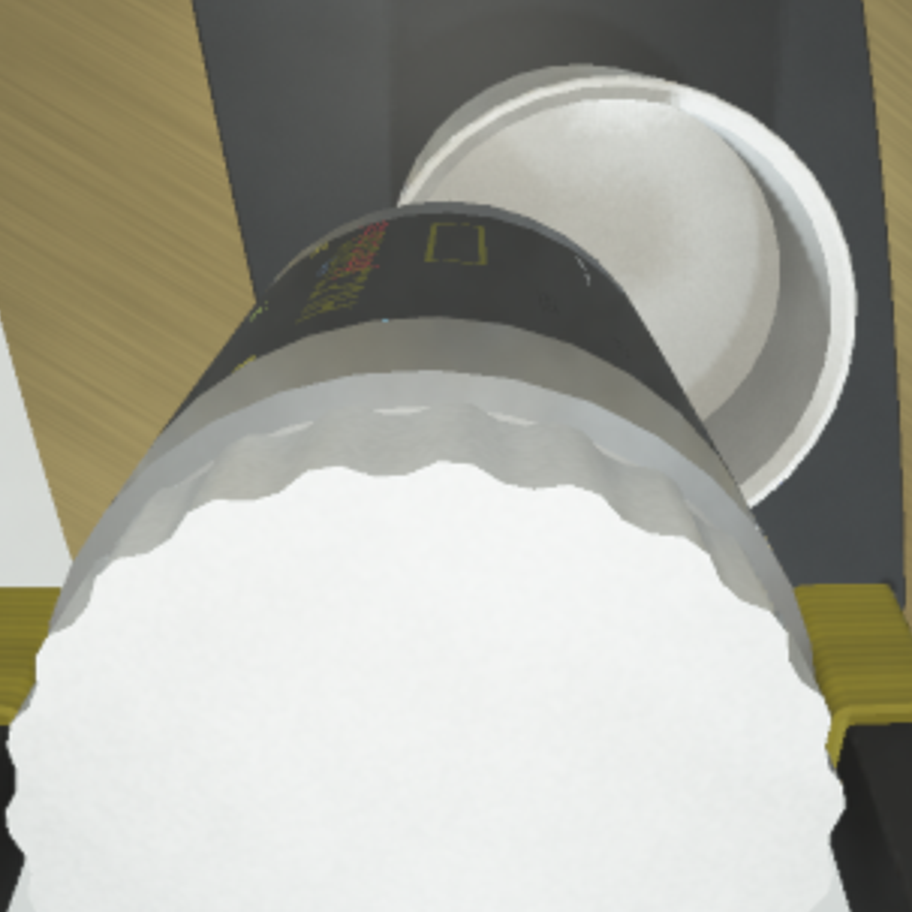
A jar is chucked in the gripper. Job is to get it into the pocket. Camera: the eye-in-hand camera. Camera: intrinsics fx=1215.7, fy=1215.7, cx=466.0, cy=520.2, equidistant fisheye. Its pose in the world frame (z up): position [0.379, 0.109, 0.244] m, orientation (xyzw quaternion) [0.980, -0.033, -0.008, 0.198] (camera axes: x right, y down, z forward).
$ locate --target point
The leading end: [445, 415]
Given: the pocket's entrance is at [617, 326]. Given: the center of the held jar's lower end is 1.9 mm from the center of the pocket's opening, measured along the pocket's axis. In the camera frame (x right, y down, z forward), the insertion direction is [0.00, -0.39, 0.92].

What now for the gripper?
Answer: Move the jar 26.8 mm right and 8.1 mm closer to the camera. Then guide it straight in.
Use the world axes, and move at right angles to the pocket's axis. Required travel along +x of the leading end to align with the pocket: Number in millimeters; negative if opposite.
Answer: 25.7
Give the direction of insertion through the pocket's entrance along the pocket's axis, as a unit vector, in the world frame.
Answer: [0.00, 0.00, -1.00]
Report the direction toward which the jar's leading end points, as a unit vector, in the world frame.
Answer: [0.00, 0.00, -1.00]
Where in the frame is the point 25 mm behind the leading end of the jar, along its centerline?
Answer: [441, 476]
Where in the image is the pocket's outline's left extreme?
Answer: [396, 365]
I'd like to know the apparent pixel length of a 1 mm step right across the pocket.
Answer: 6.9
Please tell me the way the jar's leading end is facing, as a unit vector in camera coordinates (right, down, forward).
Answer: [0.00, -0.39, 0.92]
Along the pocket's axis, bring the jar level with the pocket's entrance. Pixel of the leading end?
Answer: [445, 411]
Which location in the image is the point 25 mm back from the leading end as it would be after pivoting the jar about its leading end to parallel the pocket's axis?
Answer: [441, 476]
